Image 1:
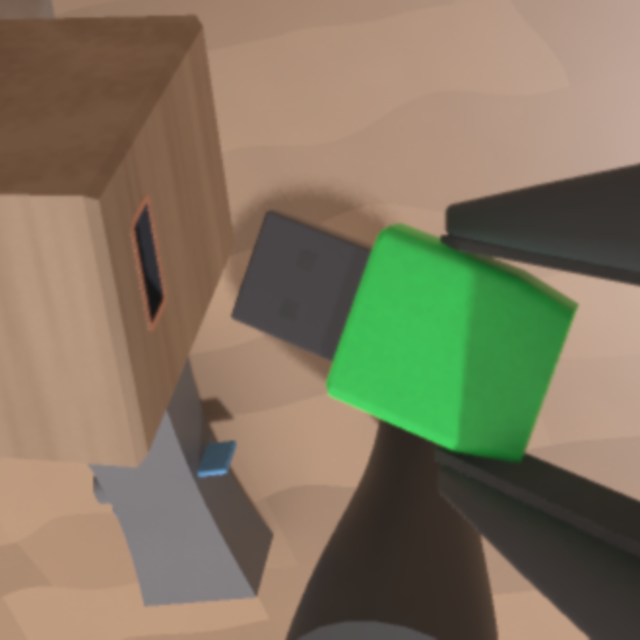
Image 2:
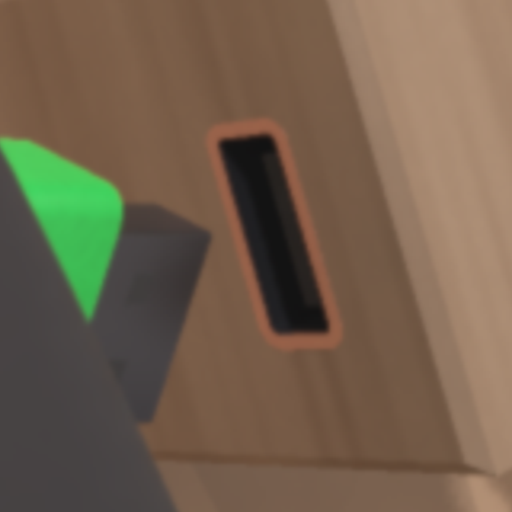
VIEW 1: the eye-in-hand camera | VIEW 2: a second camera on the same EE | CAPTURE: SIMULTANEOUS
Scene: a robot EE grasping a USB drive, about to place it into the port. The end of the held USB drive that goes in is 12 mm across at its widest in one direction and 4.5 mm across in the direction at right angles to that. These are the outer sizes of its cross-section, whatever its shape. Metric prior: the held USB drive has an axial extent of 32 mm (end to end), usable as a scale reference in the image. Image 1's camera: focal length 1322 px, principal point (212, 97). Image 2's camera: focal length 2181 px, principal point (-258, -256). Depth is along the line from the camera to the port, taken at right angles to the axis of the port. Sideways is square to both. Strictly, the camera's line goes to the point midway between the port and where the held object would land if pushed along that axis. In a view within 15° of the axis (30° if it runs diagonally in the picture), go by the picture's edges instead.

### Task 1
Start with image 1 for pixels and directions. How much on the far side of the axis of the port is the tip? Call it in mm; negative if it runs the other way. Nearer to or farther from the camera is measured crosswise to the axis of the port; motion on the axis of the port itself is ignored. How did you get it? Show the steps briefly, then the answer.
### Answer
Image 1: tip at (254, 262), port at (149, 263)
Image 2: tip at (155, 312), port at (273, 234)
Let g be the gap along the axis, d the offset away from image 1's camera, and s the offset downward in image 1
s ≈ -0.5 mm
In image 1 it looks 11.0 mm out along the axis: 0.95 g + 0.32 d = 11.0
In image 2 it looks 1.5 mm across the axis (down is positive): -0.73 d - 0.68 s = 1.5
Solving: g = 12.1 mm, d = -1.6 mm
Final answer: -1.6
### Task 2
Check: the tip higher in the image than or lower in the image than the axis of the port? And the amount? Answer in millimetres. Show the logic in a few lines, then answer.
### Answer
Tip at (254, 262), port at (149, 263)
Gap along the axis ≈ 12.1 mm
Pushed straight in, it lands at (144, 259)
Its miss has a component of 4.2 px up in the image
Scale that way ≈ 9.36 px/mm
Offset = 4.2 / 9.36 = 0.4 mm
Final answer: higher, 0.4 mm
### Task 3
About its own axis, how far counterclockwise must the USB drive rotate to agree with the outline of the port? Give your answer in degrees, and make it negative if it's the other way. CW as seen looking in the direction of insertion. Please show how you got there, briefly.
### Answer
Across its tip, its midline runs from (235, 316) to (272, 208)
Matched to the port, that would run from (246, 306) to (262, 216)
So it's rolled about 29° clockwise
Final answer: 29
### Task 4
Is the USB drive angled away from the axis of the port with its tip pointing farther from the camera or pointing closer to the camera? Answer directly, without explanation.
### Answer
farther
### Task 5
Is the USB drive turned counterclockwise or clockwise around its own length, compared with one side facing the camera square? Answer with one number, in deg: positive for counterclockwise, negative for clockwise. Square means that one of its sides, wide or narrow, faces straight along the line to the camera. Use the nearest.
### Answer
11
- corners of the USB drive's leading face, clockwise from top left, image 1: (266, 209), (278, 207), (242, 313), (228, 318)
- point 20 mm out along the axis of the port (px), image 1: (331, 269)
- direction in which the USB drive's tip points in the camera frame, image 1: [-0.89, -0.32, 0.32]
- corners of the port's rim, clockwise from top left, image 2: (215, 139), (274, 131), (333, 334), (272, 335)
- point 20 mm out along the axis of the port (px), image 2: (38, 331)
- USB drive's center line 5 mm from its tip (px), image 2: (103, 314)
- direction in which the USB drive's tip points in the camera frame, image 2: [0.72, 0.16, 0.68]
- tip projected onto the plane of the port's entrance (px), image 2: (292, 254)
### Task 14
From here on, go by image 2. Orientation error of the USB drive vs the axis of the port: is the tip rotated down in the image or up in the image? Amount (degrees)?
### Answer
down, 12°
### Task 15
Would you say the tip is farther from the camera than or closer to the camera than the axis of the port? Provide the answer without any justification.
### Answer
closer
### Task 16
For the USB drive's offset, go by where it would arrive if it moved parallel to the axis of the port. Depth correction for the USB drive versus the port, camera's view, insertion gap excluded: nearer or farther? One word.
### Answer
farther
